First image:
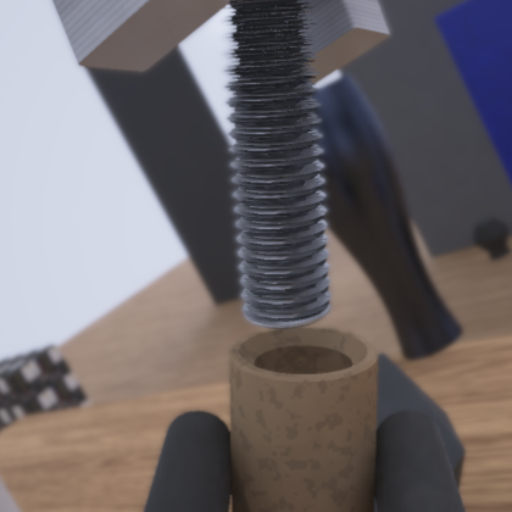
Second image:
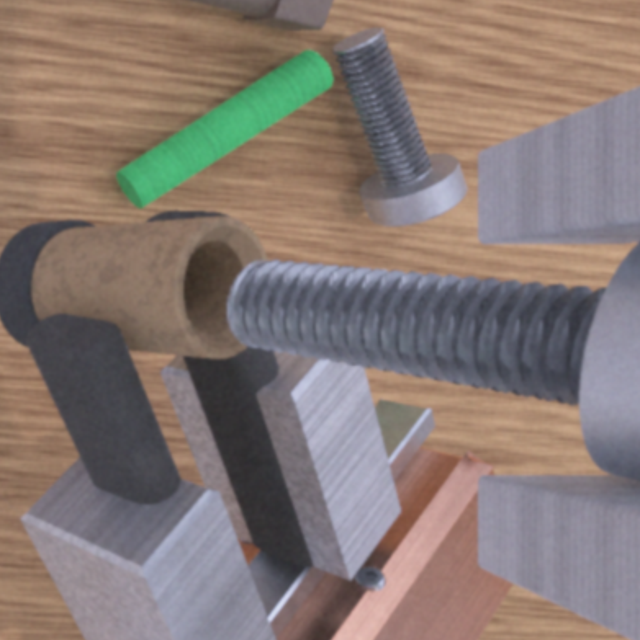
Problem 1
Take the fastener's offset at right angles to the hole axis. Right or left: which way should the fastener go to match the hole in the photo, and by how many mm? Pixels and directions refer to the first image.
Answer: Right, 2.1 mm
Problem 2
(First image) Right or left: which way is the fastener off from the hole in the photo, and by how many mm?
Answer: Left, 2.1 mm
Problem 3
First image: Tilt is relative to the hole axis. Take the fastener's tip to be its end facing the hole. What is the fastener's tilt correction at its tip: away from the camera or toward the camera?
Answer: The tip needs 4° toward the camera.
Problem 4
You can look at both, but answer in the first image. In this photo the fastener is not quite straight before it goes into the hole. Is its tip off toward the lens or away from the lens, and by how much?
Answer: Away from the lens, 4°
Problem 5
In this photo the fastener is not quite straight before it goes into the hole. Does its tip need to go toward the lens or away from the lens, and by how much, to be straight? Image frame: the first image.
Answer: Toward the lens, 4°
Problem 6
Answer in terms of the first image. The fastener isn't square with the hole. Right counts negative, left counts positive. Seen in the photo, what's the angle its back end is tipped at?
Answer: 4°
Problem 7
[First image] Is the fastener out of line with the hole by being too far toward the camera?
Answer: Yes
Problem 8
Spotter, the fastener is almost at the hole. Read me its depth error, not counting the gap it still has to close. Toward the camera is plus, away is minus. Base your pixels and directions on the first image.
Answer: +0.9 mm
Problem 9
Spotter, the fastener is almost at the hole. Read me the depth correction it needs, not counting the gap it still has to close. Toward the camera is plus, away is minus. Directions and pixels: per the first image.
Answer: -0.9 mm
